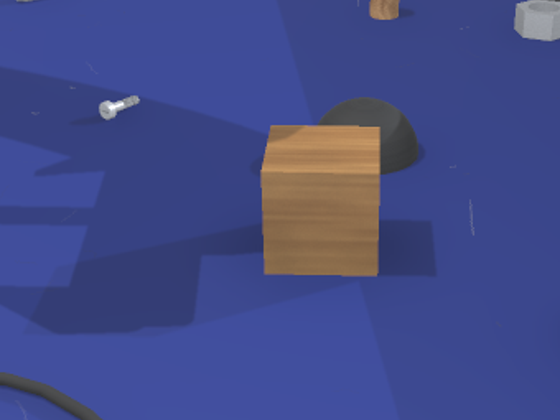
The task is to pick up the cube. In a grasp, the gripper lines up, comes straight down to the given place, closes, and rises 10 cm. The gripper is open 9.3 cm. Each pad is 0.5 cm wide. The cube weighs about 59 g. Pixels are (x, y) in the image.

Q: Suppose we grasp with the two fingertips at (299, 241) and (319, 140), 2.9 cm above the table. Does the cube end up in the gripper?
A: Yes
